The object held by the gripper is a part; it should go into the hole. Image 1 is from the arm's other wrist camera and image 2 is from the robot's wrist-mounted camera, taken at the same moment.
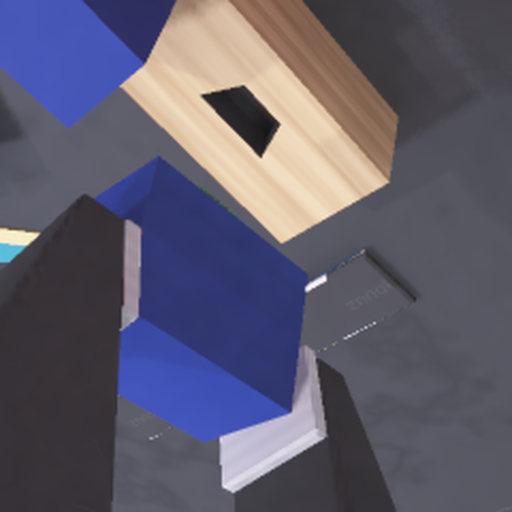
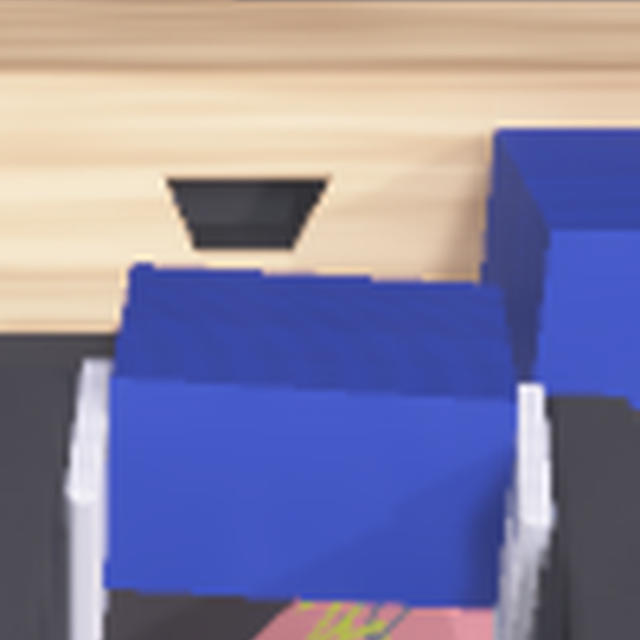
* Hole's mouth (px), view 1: (246, 116)
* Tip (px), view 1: (203, 207)
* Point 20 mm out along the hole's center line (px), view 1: (219, 197)
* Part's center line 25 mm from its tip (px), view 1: (171, 363)
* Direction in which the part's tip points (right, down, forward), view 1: [0.12, -0.84, 0.52]
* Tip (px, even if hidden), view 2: (308, 341)
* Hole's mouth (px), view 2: (246, 214)
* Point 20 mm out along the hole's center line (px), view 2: (276, 317)
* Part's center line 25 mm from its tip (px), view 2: (307, 480)
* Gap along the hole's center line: 24.3 mm
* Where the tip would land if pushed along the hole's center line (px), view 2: (268, 215)
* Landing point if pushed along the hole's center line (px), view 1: (238, 107)

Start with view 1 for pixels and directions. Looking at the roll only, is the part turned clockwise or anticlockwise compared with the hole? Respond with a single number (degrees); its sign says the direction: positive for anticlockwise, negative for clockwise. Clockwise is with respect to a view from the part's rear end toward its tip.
-1

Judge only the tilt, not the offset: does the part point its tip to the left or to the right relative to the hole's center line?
Left

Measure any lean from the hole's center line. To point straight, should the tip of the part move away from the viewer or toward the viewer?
away

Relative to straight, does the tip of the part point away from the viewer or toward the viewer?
toward

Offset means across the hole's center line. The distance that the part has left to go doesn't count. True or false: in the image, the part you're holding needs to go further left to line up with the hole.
False

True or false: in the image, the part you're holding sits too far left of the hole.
True

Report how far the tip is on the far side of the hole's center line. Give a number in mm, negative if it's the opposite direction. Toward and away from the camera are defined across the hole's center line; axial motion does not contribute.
-1.0

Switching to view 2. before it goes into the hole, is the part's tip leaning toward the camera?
no
